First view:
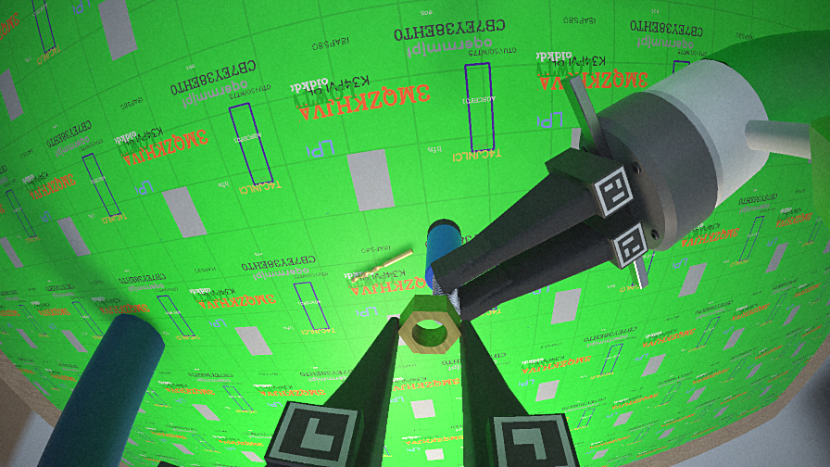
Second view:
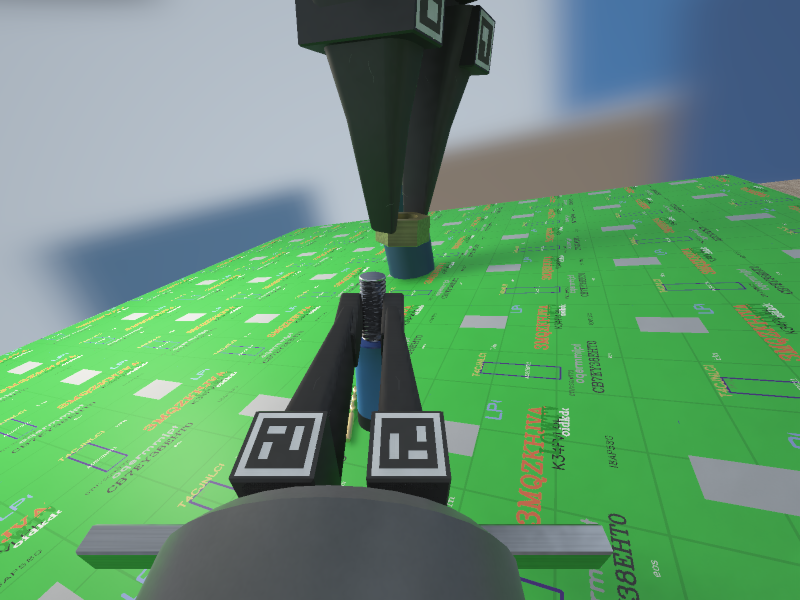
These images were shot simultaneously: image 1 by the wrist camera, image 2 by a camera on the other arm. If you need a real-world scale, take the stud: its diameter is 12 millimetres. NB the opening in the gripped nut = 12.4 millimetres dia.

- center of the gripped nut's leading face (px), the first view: (430, 315)
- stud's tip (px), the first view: (445, 315)
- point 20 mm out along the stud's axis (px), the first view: (446, 347)
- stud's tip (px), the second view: (372, 275)
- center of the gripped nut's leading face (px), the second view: (402, 241)
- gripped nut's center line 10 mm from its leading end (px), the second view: (402, 216)
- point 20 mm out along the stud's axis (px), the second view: (370, 229)
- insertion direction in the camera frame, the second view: [0.00, 0.92, 0.40]
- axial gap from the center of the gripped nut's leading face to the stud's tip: 15.1 mm
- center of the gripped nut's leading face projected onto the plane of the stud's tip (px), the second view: (402, 275)
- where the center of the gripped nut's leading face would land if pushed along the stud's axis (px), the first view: (431, 292)
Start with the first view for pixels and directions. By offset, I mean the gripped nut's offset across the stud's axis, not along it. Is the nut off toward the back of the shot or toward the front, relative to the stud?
Toward the front
